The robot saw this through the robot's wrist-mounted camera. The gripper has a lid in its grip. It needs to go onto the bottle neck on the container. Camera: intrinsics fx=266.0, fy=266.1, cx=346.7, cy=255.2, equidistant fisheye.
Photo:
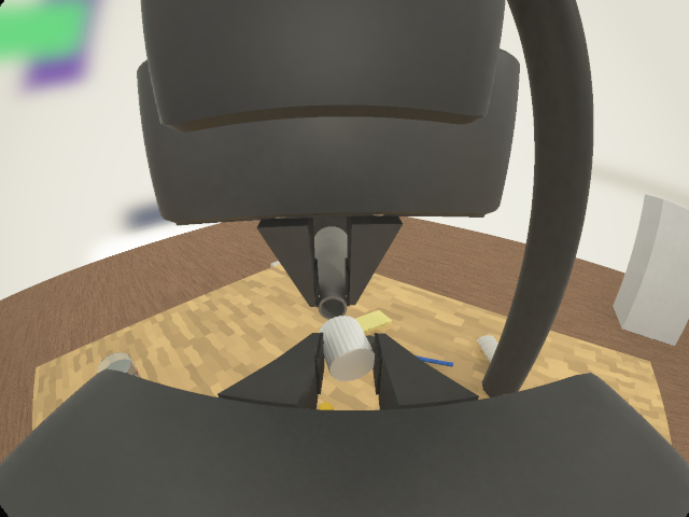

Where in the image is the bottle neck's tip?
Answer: [332, 308]

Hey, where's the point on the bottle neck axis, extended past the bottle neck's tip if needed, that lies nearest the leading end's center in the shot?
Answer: [333, 332]

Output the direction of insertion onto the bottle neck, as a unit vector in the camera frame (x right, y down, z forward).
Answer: [-0.06, -0.39, 0.92]

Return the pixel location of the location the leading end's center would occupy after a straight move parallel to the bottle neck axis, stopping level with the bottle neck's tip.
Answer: [337, 309]

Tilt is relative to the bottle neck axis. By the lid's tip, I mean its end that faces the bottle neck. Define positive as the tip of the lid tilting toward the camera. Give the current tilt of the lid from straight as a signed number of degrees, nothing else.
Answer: 3

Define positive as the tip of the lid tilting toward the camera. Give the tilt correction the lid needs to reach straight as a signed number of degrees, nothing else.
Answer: -3

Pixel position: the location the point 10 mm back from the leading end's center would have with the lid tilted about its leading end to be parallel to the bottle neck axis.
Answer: [340, 348]

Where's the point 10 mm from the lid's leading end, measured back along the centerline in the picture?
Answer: [346, 348]

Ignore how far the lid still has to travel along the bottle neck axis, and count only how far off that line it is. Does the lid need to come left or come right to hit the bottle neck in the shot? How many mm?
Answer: Left, 2.5 mm

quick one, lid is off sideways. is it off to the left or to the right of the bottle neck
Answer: to the right

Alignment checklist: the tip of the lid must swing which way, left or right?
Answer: right

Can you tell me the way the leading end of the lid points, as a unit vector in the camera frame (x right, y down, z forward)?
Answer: [-0.29, -0.42, 0.86]

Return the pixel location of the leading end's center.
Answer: [339, 332]

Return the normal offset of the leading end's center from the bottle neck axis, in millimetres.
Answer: 2.5

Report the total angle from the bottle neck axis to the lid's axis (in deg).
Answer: 14
